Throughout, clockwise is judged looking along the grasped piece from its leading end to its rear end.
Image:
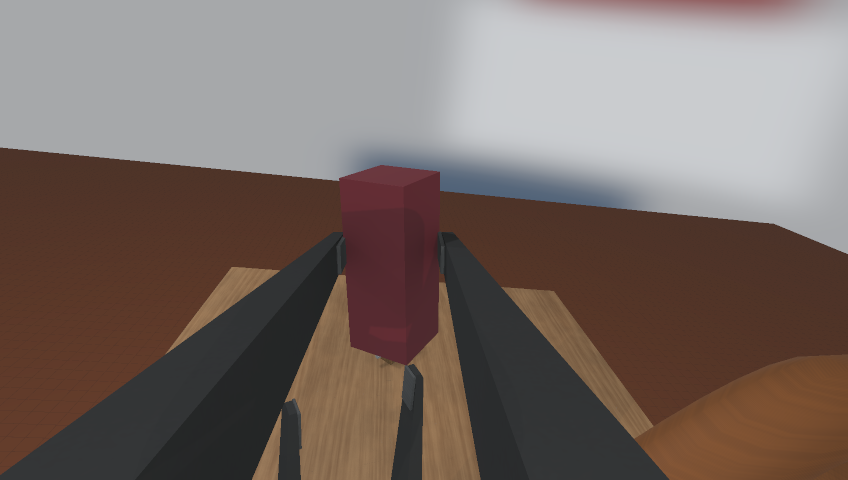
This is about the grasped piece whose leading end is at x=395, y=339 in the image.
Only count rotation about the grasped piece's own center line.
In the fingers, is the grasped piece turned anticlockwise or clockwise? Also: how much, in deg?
Anticlockwise, 30°
